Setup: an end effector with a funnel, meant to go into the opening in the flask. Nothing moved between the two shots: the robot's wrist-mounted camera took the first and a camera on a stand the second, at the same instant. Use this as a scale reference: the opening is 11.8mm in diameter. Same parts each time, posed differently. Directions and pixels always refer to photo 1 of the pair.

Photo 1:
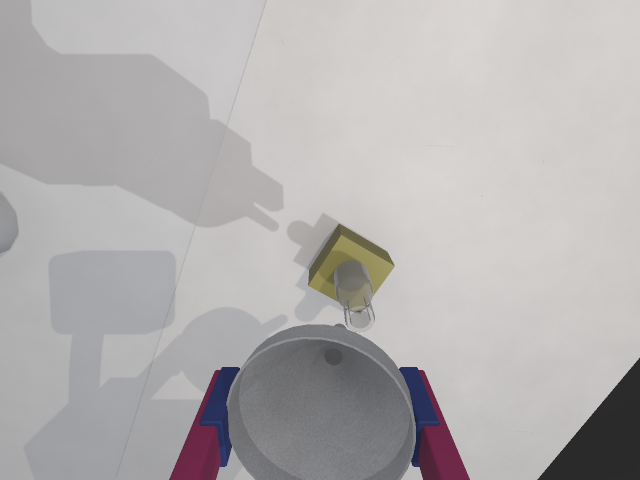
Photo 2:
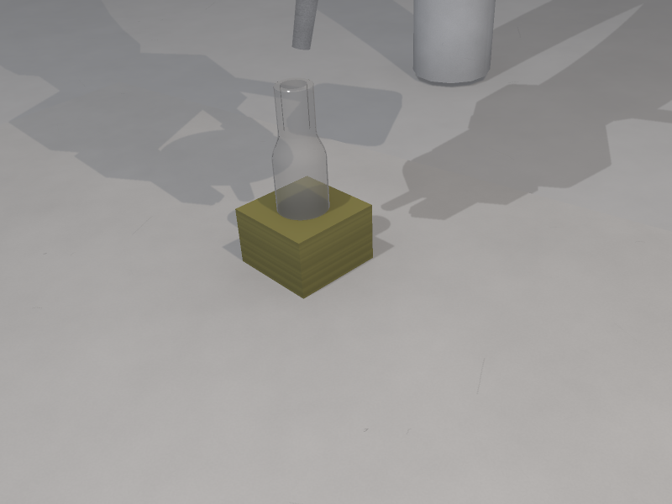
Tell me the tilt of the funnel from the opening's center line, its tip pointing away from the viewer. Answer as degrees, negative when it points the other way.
+10
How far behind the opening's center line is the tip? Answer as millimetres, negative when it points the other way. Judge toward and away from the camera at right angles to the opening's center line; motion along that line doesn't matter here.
-2.4
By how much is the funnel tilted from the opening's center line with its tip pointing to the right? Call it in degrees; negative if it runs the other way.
+7
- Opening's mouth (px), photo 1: x=360, y=319
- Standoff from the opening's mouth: 12.0 mm

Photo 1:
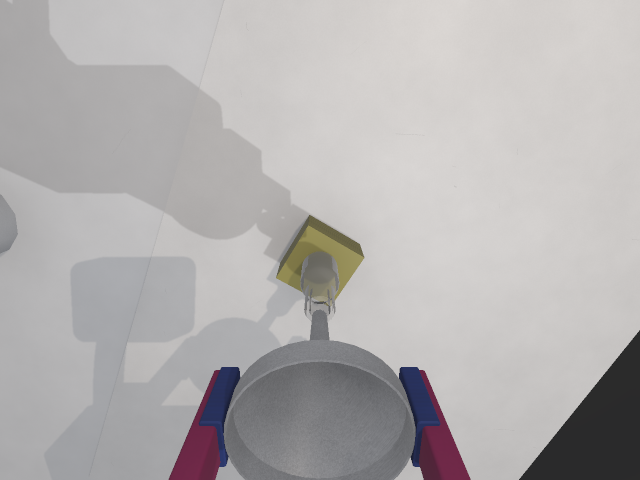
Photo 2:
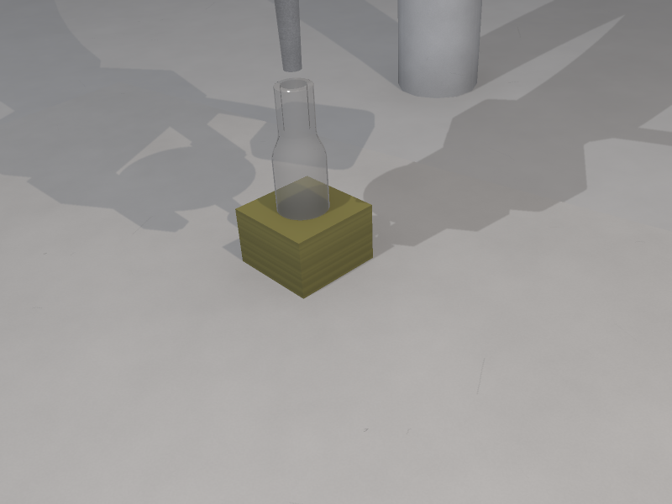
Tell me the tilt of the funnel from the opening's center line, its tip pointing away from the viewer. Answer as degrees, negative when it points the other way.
0
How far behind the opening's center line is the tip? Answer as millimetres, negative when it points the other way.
-0.1
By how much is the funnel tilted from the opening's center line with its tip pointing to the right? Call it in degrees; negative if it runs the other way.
0
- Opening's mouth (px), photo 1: x=319, y=310
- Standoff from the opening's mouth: 6.6 mm

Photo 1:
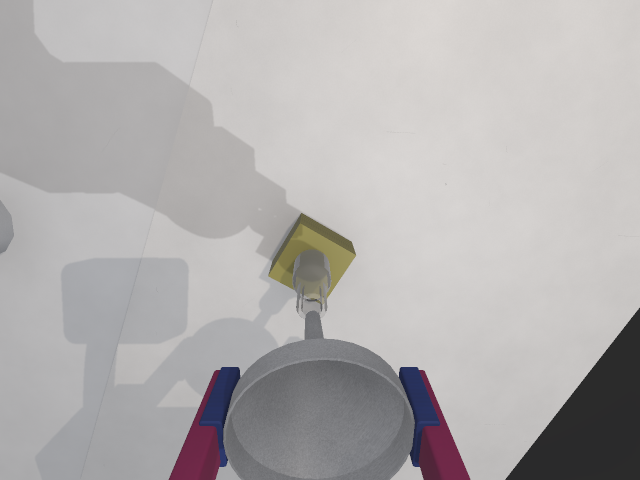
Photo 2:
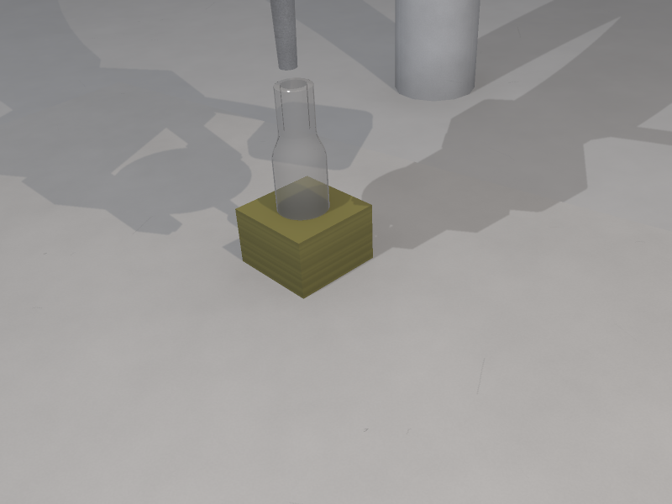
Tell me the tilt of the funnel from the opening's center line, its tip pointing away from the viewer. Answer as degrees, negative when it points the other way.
0
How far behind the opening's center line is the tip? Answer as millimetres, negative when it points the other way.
+1.5
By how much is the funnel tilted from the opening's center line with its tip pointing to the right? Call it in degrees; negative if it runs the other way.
-2
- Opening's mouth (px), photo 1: x=311, y=307
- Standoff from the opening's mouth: 7.6 mm

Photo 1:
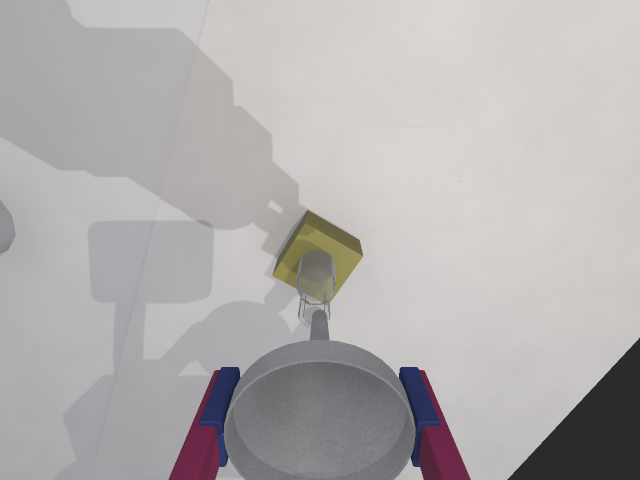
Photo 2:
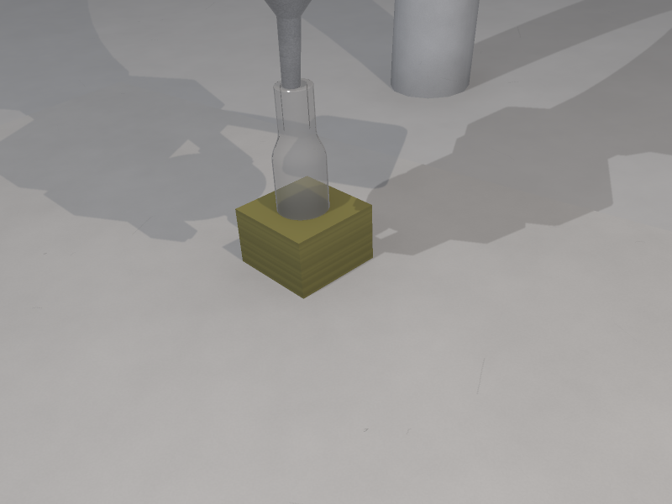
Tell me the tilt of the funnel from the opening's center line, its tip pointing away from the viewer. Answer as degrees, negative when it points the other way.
+3
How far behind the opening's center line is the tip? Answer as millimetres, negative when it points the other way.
-0.1
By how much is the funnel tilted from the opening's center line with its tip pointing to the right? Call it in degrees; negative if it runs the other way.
-1
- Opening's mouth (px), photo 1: x=314, y=315
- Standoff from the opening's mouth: 0.4 mm

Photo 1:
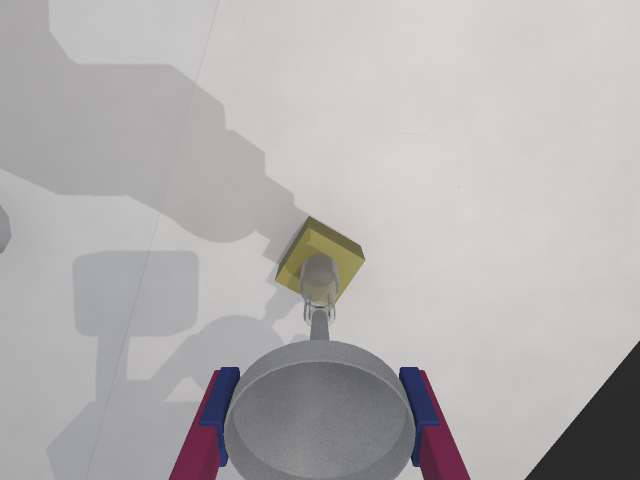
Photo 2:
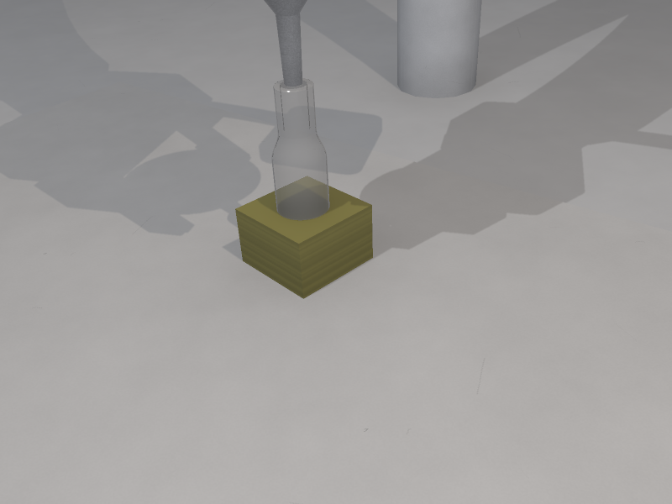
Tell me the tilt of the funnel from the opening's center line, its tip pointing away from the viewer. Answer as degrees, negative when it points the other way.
0
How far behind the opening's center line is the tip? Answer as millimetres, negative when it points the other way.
0.0
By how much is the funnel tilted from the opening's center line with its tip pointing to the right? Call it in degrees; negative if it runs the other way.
0
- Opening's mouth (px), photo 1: x=319, y=315
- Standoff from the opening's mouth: 0.3 mm
